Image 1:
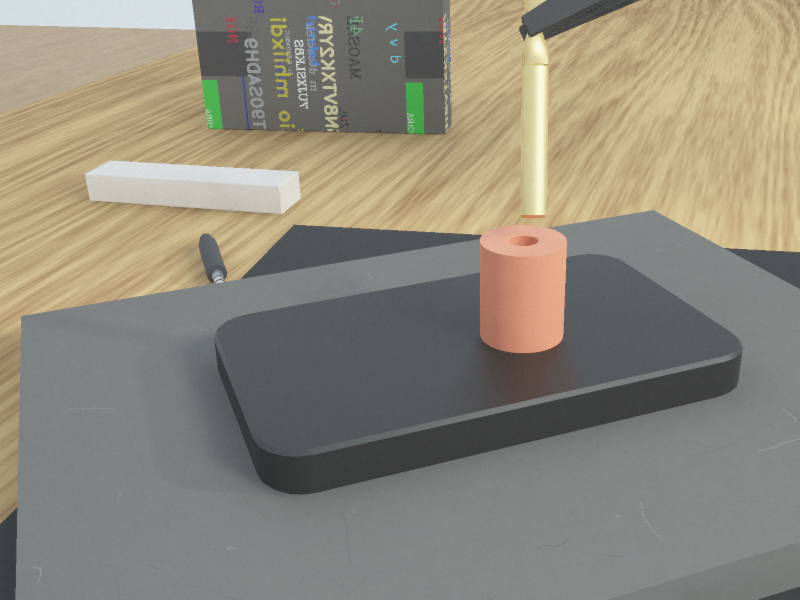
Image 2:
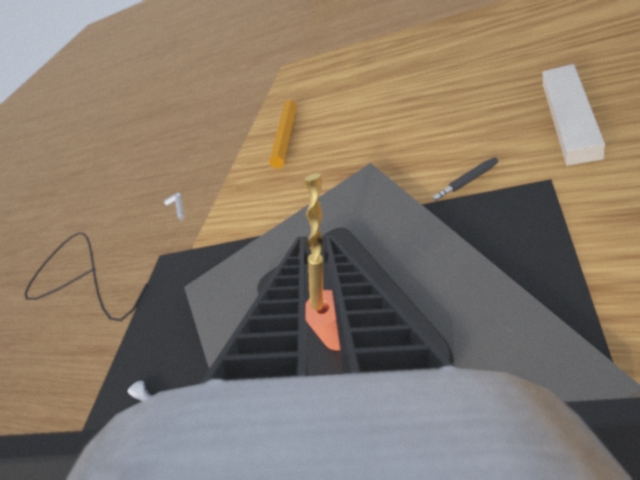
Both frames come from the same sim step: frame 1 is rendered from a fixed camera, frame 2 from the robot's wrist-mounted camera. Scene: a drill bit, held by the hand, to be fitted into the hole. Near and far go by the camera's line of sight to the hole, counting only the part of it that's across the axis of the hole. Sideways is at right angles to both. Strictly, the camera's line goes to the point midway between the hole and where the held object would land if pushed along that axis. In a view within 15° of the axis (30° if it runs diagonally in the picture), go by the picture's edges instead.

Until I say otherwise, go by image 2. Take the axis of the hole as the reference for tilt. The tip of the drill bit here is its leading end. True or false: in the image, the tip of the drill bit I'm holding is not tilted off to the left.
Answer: False
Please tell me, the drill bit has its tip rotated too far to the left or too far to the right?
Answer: Too far to the left.
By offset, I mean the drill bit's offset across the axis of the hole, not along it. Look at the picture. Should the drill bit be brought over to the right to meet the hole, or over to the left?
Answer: right
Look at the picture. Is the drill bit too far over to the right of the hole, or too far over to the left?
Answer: left
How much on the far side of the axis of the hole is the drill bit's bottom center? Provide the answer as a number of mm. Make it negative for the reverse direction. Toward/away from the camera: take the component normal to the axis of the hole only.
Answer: -2
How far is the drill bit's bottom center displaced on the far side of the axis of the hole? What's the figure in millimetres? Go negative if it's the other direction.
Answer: -2
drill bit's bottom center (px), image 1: [533, 217]
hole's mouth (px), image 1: [523, 240]
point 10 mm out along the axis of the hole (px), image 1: [523, 199]
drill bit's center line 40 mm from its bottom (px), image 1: [535, 40]
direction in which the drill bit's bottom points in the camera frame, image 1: [0.00, 1.00, 0.06]
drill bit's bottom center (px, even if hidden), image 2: [316, 305]
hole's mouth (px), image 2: [322, 307]
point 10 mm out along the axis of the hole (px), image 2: [314, 296]
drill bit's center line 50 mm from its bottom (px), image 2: [314, 231]
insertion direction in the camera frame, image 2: [0.38, 0.63, 0.68]
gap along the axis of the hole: 6 mm
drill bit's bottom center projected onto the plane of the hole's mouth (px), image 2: [321, 312]
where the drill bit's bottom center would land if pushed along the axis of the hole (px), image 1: [533, 241]
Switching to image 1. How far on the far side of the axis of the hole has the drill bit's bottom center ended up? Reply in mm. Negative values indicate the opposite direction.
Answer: -1
